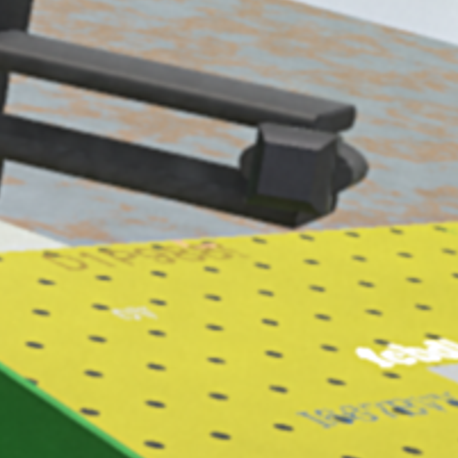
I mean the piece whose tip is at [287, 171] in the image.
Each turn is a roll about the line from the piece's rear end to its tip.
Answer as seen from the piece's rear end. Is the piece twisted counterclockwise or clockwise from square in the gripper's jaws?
clockwise
